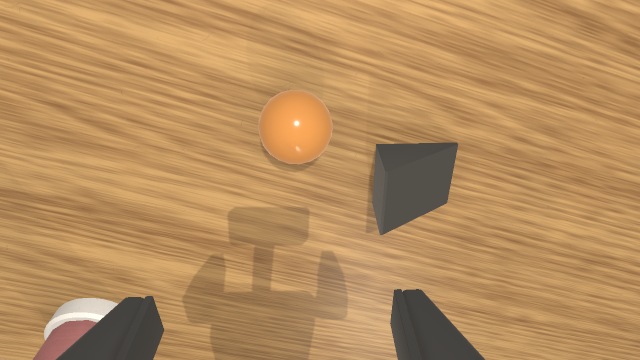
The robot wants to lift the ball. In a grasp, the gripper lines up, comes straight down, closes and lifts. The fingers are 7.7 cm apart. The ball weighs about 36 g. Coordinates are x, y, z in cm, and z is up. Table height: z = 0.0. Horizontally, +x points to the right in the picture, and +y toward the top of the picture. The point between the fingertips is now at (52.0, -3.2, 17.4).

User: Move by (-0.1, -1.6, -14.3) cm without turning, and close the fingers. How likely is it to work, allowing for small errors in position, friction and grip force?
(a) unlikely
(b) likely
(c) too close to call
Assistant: c

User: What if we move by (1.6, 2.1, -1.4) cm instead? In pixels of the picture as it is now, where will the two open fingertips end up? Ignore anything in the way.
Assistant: (207, 235) and (436, 229)

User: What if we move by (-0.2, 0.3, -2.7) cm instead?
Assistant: (175, 251) and (375, 246)
